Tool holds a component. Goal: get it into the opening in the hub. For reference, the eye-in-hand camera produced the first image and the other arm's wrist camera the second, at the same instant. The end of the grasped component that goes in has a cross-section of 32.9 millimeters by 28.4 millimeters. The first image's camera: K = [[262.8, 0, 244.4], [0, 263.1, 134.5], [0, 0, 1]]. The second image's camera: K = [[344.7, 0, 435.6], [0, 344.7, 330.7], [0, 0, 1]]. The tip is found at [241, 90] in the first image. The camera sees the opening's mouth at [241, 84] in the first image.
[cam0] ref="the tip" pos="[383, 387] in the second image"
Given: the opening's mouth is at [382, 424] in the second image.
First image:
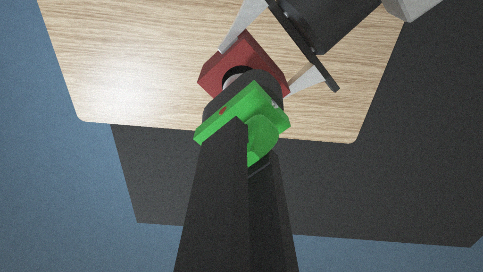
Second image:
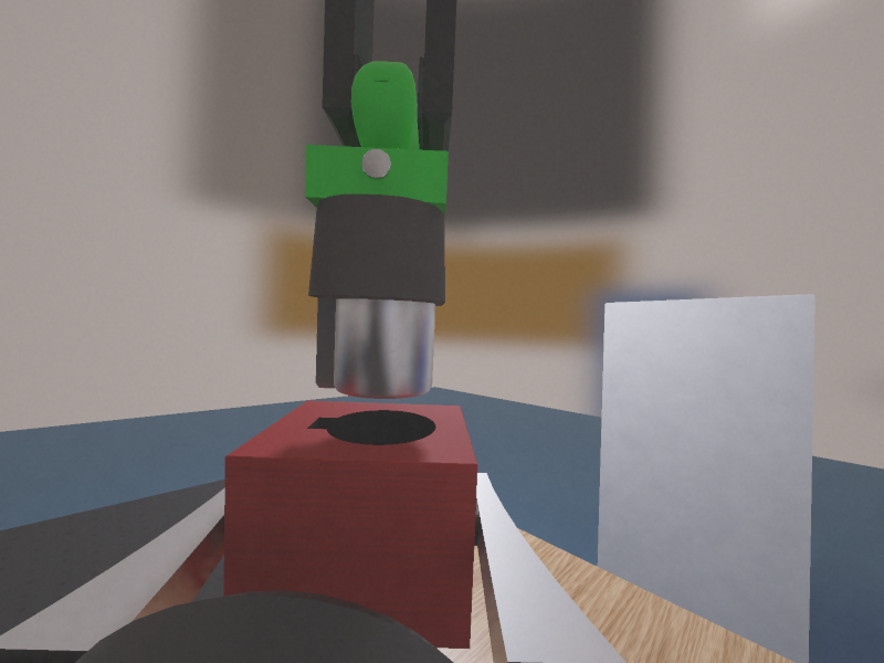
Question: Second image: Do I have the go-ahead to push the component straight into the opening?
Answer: Yes. It's lined up and straight, so push it straight in.

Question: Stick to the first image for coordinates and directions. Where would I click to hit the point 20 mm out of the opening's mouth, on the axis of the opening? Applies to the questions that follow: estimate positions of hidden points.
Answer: [241, 95]

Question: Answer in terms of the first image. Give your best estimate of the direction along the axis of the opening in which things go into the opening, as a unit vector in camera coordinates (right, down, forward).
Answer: [-0.01, -0.55, 0.83]

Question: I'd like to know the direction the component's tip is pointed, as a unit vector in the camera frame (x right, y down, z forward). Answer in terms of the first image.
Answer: [-0.01, -0.55, 0.83]

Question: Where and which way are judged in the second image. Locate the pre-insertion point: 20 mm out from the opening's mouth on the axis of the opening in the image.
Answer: [384, 357]

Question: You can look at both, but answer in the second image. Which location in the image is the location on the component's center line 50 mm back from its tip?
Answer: [389, 215]

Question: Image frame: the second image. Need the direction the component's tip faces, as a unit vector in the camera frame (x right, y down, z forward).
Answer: [-0.04, 1.00, 0.04]

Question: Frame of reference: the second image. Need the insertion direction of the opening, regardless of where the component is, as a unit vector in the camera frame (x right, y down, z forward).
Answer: [-0.04, 1.00, 0.04]

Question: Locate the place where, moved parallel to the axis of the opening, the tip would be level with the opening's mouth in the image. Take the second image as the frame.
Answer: [382, 424]

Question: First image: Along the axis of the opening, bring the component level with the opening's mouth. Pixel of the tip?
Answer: [241, 85]
